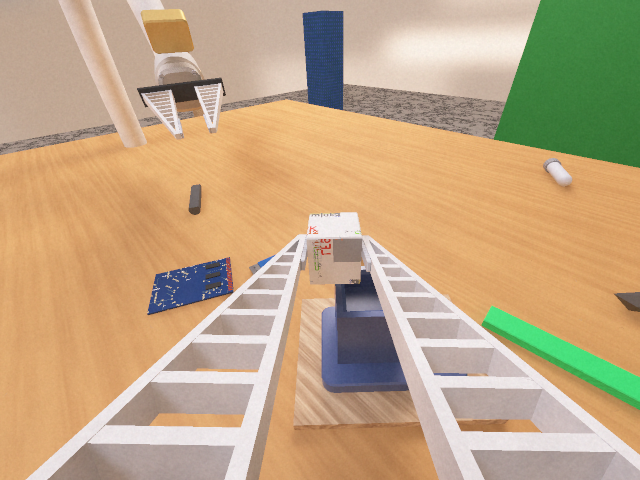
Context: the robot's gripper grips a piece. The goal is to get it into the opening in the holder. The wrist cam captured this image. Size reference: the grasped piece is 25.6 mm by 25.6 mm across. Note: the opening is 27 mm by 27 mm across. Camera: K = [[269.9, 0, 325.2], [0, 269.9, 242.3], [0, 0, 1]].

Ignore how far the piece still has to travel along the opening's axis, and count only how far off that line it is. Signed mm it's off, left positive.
19 mm
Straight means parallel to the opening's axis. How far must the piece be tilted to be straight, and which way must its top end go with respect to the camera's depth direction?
5 degrees, top end toward the camera
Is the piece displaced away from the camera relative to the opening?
Yes
